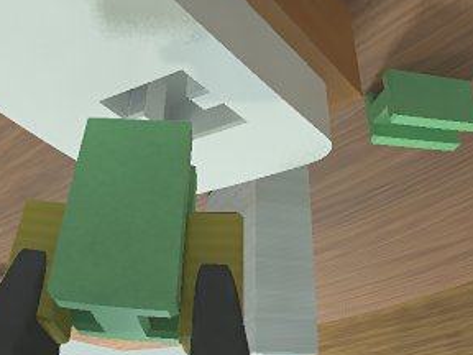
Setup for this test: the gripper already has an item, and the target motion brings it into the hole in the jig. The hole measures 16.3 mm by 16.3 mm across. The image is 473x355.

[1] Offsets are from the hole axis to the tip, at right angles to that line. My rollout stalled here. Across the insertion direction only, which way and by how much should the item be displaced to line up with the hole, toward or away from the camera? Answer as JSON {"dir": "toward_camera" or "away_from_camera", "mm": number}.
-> {"dir": "away_from_camera", "mm": 4.4}
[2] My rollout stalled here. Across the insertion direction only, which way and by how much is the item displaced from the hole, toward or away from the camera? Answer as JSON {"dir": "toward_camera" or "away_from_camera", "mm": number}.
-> {"dir": "toward_camera", "mm": 4.4}
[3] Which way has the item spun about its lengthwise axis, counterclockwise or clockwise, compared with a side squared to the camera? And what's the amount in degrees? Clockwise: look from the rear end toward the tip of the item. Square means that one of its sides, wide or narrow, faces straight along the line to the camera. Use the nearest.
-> 12° counterclockwise
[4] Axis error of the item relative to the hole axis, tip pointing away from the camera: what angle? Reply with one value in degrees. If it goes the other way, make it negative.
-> 8
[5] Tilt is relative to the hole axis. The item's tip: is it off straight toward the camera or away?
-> Away, by 8°.
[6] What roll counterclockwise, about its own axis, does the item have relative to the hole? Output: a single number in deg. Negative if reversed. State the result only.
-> -34
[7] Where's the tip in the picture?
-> [145, 146]
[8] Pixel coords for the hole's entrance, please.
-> [173, 113]
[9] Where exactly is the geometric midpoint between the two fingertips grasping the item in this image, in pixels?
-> [135, 225]
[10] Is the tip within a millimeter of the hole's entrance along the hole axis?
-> No
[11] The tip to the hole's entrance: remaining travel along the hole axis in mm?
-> 9.2 mm
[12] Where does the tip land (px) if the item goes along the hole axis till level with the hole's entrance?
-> [152, 95]
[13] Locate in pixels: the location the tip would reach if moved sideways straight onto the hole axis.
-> [168, 163]
